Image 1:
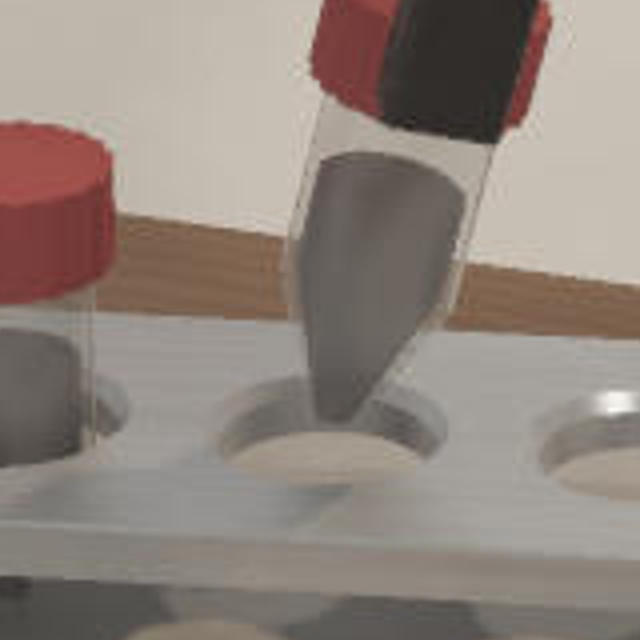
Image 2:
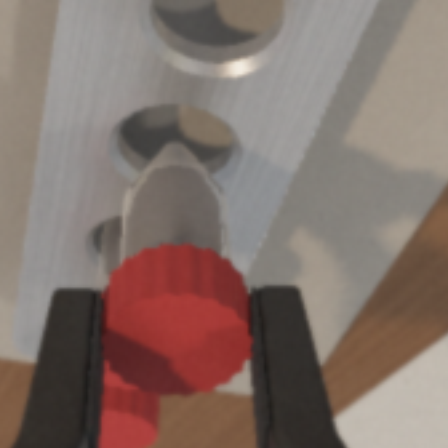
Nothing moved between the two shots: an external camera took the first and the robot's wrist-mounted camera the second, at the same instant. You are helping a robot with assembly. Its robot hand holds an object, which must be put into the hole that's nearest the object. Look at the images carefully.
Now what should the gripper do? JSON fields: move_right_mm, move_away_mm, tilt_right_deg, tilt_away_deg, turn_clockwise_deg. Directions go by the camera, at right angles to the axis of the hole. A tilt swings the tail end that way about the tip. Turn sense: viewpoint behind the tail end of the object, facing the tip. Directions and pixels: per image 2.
{"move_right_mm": 0.0, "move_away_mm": 0.5, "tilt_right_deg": -3, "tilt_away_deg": 12, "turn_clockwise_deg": 0}
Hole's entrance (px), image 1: [325, 428]
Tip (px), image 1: [331, 422]
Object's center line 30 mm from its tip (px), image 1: [402, 148]
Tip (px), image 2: [174, 152]
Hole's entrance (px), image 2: [174, 151]
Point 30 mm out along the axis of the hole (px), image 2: [164, 292]
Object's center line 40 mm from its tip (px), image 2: [176, 313]
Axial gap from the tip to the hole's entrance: 0.6 mm
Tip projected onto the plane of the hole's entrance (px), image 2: [175, 149]
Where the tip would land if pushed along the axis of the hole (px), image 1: [331, 427]
